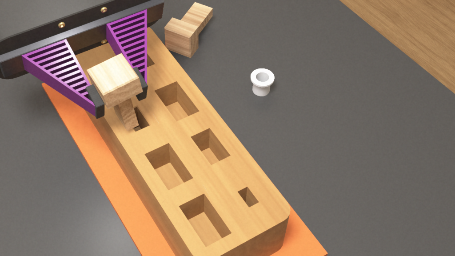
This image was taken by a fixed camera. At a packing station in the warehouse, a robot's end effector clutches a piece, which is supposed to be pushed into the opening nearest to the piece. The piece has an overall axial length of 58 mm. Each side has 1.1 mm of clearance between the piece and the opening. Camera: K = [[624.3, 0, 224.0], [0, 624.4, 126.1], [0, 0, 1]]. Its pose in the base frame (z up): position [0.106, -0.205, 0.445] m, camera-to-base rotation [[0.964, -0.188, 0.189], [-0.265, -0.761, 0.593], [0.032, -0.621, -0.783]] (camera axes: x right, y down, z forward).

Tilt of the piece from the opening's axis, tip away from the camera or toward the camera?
Away
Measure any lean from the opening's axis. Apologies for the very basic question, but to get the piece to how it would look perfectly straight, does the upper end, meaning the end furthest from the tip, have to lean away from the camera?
Yes
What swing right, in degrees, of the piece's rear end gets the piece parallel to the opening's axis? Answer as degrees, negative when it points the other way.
5.8
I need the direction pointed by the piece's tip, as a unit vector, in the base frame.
[0.10, 0.03, -0.99]
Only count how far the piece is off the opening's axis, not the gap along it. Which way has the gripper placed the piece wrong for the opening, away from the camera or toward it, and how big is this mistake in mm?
Toward the camera, 3.8 mm.
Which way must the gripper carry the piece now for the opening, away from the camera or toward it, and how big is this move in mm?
Away from the camera, 3.8 mm.
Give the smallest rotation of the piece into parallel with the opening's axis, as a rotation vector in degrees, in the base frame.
[-2, 6, 0]
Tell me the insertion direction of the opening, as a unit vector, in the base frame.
[0.00, 0.00, -1.00]
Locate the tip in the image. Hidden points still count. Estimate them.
(127, 120)
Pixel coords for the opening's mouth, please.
(136, 118)
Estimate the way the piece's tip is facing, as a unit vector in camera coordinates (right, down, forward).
[0.06, 0.58, 0.82]
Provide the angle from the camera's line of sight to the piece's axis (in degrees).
37.8
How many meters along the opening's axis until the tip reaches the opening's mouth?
0.0041 m
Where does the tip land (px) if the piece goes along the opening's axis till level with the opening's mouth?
(127, 123)
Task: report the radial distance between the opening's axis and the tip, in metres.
0.0081
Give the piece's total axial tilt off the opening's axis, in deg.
6.2
